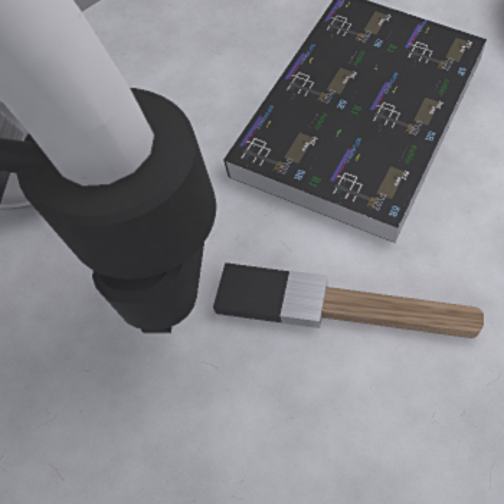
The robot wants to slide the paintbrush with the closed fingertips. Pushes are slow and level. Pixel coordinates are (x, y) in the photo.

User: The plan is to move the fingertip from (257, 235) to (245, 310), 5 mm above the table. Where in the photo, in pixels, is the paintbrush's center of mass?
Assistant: (332, 303)

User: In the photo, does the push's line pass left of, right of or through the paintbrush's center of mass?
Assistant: Left of it

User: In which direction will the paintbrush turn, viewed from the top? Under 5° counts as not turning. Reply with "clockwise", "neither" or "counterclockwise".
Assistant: counterclockwise
